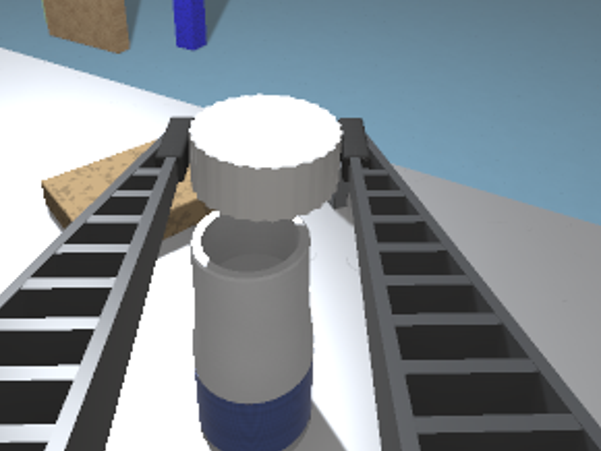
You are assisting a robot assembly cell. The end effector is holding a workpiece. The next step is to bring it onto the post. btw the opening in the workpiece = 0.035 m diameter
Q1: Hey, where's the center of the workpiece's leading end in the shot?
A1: (265, 176)
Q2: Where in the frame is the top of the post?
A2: (250, 236)
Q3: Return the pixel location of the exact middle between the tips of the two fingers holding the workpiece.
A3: (267, 128)
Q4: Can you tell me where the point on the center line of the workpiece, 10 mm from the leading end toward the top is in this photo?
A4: (266, 144)
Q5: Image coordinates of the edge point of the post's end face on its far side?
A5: (250, 201)
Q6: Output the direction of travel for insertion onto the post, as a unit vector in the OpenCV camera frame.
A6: [-0.03, 0.89, 0.45]
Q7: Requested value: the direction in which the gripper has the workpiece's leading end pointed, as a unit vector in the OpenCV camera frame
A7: [-0.06, 0.91, 0.42]
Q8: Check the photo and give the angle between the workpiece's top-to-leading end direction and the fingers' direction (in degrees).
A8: 90.6
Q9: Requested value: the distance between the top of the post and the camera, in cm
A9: 17.6 cm
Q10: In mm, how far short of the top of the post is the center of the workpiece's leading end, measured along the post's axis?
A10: 20 mm
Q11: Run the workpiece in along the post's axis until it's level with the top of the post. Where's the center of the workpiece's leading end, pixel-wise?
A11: (266, 235)
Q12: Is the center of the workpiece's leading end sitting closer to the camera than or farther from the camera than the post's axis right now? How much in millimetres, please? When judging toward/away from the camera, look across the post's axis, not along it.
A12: 0 mm
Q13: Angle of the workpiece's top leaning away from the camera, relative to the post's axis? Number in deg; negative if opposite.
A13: 1.5
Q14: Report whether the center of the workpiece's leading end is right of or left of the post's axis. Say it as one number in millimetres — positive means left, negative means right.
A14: -4
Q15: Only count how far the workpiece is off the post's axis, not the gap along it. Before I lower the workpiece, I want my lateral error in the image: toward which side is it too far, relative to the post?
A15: The right.
